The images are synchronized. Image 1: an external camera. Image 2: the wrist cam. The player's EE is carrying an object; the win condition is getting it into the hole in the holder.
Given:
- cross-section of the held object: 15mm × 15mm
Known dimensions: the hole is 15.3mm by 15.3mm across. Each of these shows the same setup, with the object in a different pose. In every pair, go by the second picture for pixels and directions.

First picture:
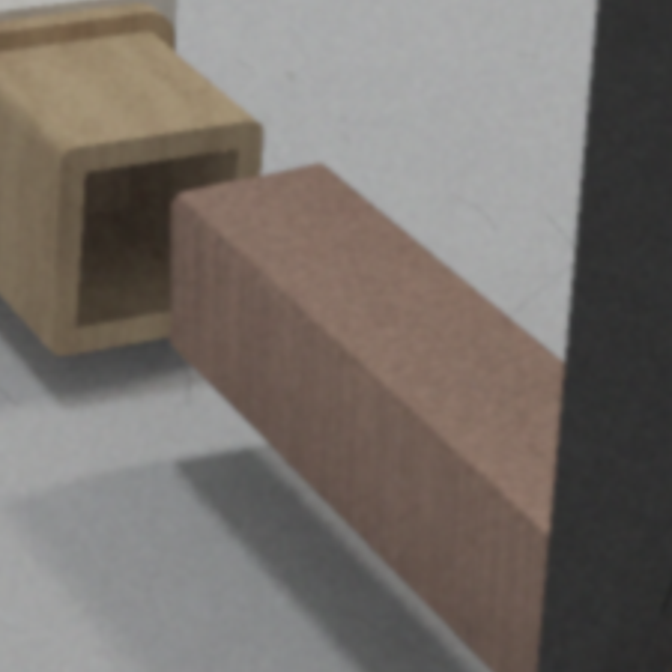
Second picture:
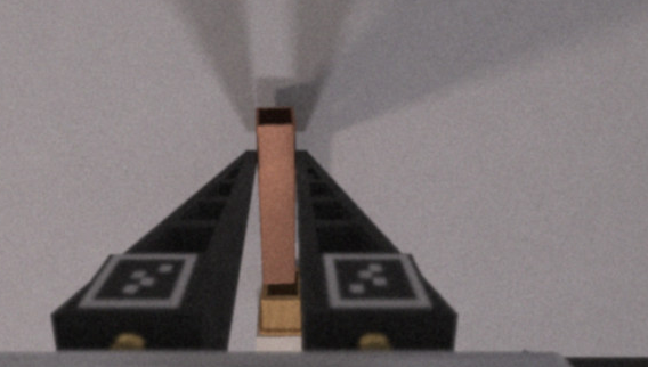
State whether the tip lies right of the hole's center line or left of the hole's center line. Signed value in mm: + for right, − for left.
-2.0
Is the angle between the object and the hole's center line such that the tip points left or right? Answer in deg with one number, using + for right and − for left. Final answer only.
0.0
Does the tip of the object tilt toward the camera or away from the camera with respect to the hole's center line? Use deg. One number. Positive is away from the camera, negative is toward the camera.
-0.1
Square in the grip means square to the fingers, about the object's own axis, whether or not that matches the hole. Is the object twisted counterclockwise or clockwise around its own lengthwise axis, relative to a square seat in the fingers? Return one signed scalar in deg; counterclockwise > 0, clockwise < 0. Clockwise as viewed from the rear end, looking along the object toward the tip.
3.5
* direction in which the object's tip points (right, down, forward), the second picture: [0.00, 0.86, 0.51]
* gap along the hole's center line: 13.0 mm

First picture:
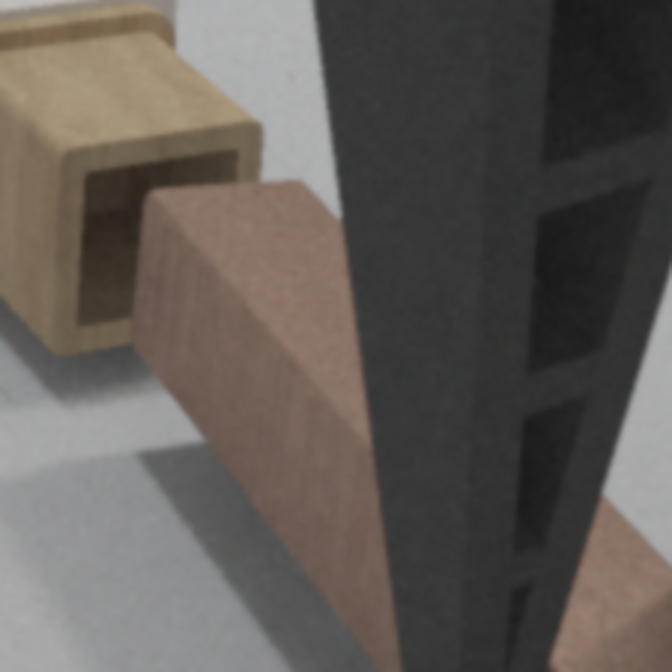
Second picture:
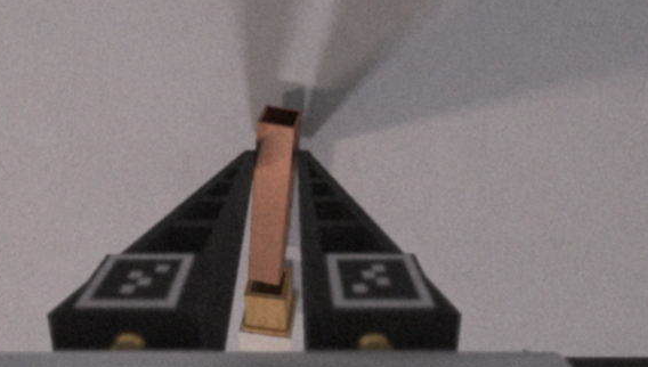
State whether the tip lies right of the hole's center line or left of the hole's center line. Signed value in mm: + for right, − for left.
-0.6
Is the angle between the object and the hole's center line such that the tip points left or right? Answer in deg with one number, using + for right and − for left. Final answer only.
-5.1
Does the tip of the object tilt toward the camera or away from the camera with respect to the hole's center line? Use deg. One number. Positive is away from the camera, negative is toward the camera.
0.8
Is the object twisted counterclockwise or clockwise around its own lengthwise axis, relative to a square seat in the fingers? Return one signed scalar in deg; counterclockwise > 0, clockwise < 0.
-11.0
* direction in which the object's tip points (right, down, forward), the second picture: [-0.09, 0.85, 0.52]
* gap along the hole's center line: 11.1 mm

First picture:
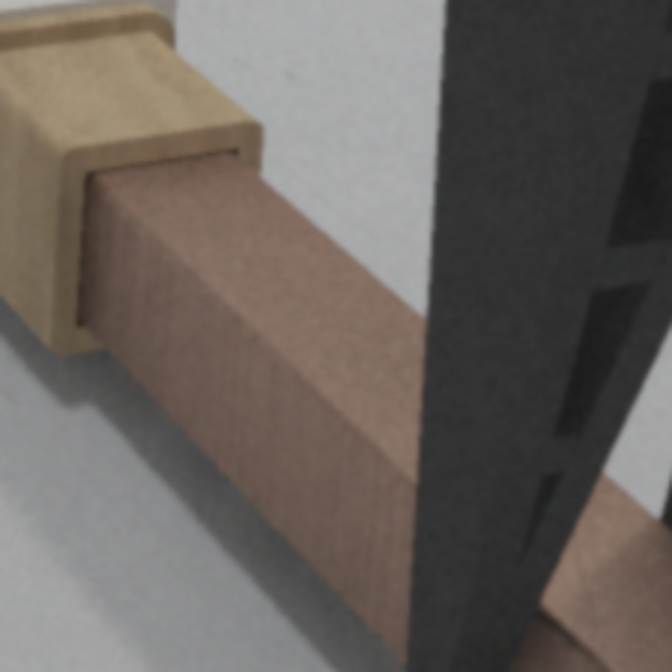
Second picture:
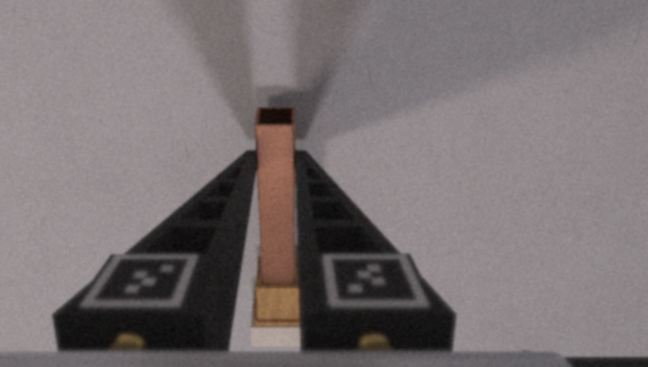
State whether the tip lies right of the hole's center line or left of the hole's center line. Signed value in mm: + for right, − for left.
0.0
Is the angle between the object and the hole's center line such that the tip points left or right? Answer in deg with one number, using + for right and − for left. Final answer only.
0.0
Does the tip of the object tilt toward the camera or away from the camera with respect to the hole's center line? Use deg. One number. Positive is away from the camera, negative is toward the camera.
0.0
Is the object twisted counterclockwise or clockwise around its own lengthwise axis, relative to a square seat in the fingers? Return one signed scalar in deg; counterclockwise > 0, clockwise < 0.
0.0
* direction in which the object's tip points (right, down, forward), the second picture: [0.00, 0.86, 0.51]
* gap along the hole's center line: 0.1 mm

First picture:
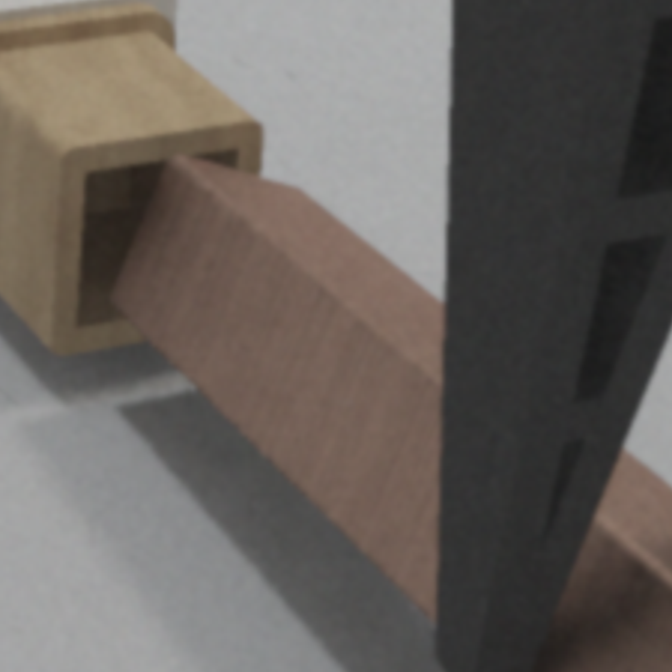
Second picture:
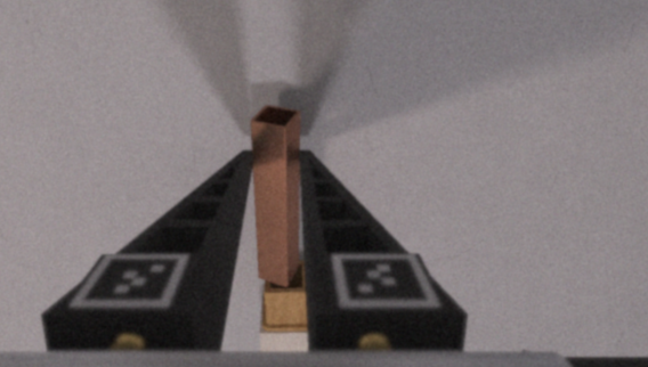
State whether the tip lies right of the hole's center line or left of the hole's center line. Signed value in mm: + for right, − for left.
-3.5
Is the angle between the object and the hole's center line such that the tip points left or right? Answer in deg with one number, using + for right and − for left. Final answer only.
-1.3
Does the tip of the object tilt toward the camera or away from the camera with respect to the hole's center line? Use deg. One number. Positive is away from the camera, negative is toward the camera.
2.6
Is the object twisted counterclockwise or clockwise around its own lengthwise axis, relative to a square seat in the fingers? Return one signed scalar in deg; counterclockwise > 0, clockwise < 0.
-22.0
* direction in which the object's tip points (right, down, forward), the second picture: [0.00, 0.86, 0.51]
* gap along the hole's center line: 3.2 mm
